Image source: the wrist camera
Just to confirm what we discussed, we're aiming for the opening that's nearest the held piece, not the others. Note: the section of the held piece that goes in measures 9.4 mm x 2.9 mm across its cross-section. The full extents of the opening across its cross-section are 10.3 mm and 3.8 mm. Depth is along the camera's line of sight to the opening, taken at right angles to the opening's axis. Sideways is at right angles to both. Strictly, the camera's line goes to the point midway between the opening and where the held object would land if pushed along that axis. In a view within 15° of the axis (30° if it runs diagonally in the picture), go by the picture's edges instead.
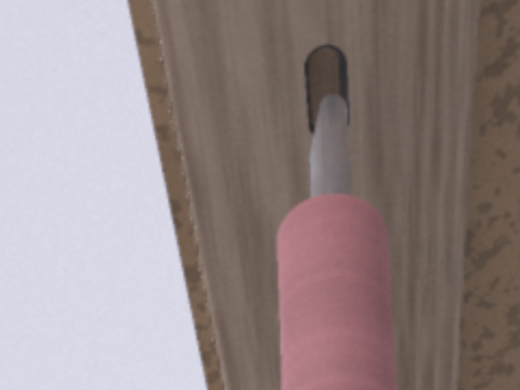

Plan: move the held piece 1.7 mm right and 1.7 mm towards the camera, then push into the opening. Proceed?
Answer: No. Swing the held piece's rear end 14° right and 4° towards the camera, pivoting on its tip. Twist it 12° counterclockwise, as seen from its rear end. Then make that move, and guide it straight in.
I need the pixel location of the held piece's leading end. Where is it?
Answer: [327, 129]
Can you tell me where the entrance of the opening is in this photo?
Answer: [327, 95]
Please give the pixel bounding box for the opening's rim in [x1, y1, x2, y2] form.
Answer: [309, 49, 345, 137]
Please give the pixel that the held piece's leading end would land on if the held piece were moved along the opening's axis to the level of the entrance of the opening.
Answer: [320, 114]
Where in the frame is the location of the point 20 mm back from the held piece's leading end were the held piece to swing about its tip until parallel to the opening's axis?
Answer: [373, 223]
